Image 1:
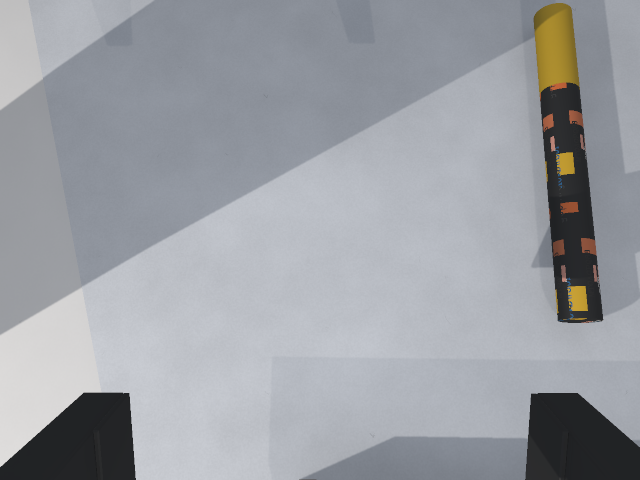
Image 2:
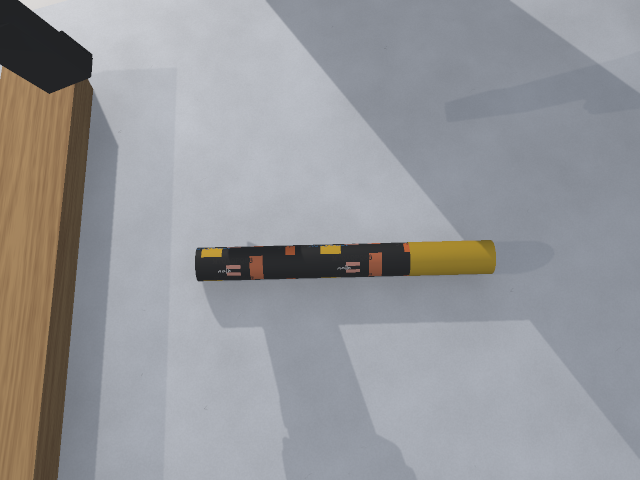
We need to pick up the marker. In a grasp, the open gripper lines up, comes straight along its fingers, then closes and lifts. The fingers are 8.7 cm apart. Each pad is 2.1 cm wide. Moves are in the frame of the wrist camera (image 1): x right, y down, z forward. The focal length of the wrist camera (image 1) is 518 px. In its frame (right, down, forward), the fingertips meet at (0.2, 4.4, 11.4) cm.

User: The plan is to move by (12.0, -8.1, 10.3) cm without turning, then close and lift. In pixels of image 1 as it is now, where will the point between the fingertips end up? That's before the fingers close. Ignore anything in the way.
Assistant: (611, 152)

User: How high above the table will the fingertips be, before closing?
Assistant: 1.1 cm

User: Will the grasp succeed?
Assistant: Yes

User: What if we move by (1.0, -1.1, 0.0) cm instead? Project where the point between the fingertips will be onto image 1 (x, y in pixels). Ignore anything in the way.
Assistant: (373, 386)

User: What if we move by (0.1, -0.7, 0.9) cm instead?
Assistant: (331, 393)
